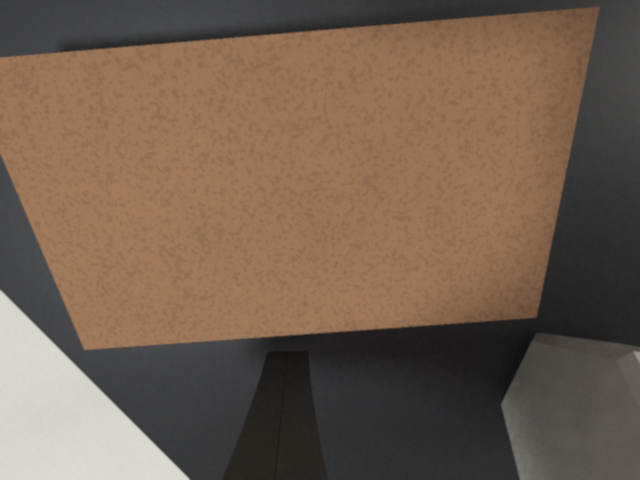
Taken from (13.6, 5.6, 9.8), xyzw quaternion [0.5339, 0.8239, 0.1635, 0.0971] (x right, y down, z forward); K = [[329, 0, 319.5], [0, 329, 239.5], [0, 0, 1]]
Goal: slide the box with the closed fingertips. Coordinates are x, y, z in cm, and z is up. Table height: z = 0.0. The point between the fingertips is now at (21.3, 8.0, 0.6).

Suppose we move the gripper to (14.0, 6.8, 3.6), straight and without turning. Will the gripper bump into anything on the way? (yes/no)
yes
